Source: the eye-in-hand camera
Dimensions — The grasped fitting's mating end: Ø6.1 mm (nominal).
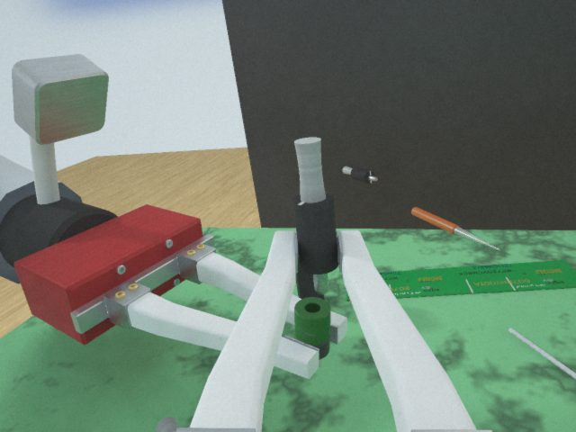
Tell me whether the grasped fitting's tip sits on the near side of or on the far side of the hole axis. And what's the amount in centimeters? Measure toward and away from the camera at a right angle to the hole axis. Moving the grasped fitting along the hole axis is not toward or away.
Far side, 0.07 cm

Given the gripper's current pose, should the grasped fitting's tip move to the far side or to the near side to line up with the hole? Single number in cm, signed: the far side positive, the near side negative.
-0.07

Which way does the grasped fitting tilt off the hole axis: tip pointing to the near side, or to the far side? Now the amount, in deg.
Near side, 3.5 degrees

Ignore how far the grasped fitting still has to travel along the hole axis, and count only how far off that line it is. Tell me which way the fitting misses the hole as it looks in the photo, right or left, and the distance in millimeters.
Right, 4.0 millimeters
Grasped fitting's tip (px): (322, 292)
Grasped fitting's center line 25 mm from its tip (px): (317, 239)
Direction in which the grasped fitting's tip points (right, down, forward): [0.11, 0.92, 0.37]
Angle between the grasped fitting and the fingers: 93.7 degrees

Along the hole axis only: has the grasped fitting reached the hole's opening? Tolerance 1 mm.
No
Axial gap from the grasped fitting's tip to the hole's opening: 0.76 cm
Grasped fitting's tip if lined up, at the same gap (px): (312, 292)
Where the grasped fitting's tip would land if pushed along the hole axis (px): (321, 306)
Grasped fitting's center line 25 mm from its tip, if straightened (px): (323, 240)
